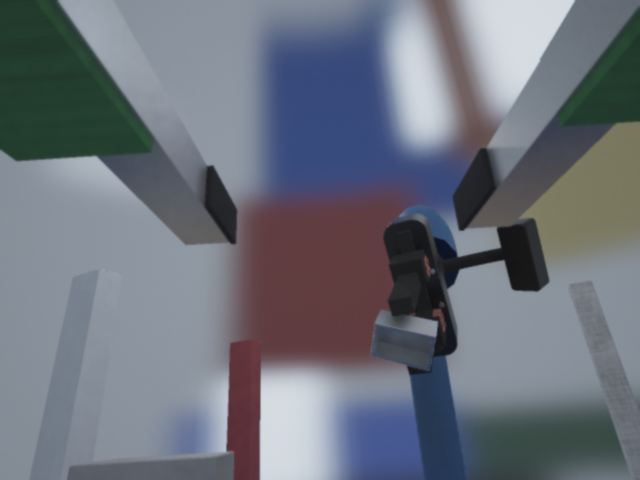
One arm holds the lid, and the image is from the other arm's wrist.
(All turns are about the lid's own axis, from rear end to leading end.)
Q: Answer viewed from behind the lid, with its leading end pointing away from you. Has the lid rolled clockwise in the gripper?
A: No
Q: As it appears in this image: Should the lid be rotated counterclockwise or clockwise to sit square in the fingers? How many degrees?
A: Counterclockwise, 23°
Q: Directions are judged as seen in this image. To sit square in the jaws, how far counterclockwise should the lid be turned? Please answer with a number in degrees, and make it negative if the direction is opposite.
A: 23
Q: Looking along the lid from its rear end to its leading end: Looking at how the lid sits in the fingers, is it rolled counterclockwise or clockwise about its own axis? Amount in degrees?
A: Counterclockwise, 23°
